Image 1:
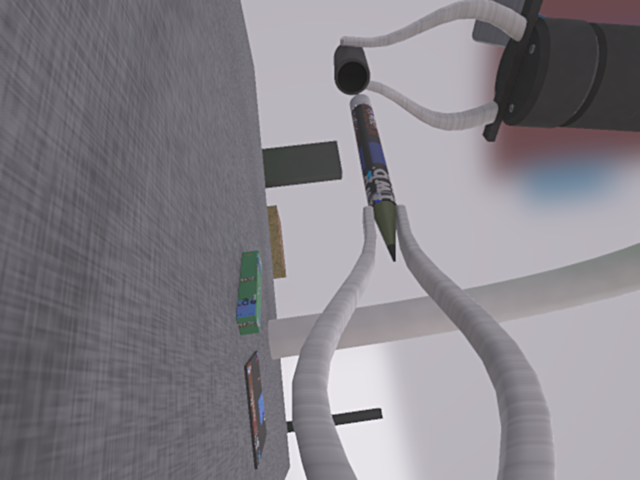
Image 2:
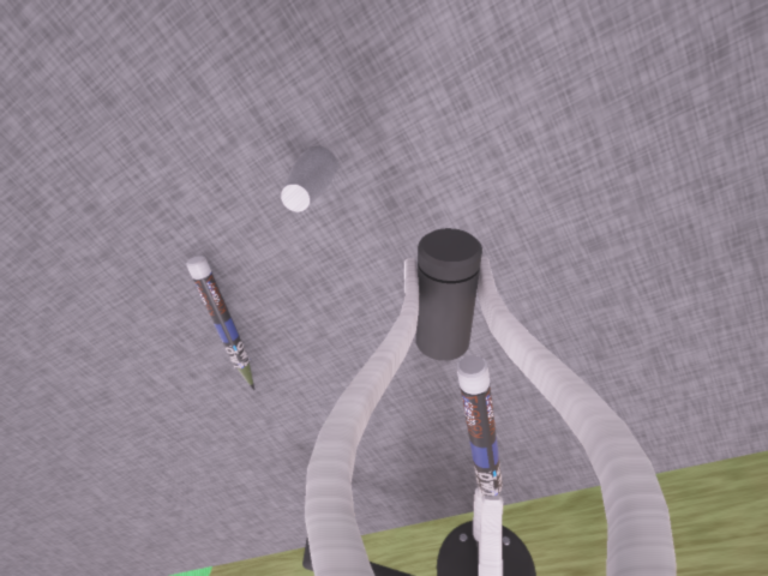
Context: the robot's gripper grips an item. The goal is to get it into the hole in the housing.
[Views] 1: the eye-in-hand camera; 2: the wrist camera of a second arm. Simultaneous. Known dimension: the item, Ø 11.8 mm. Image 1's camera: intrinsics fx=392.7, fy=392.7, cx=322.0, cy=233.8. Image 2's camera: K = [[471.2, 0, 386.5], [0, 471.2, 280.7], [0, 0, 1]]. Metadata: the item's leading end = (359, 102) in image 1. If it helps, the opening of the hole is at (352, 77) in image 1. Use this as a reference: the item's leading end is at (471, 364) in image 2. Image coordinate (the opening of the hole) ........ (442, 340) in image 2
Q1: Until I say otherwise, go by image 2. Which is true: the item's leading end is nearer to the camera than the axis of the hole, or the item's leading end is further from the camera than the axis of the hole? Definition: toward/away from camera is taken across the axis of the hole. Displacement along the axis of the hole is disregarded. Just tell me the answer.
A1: nearer
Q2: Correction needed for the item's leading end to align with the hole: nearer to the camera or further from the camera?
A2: further
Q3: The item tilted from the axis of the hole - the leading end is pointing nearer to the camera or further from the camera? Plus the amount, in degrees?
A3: further, 2°
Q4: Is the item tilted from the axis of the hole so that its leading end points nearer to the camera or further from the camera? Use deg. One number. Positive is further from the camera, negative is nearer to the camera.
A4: 2
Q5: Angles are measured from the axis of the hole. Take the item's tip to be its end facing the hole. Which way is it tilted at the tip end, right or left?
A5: left
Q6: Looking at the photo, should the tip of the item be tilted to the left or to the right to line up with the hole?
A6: To the right.
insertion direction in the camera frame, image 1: [0.02, -0.61, 0.80]
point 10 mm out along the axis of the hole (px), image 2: (441, 357)
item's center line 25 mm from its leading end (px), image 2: (478, 406)
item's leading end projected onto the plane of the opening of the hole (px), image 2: (473, 350)
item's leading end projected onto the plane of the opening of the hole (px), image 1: (359, 97)
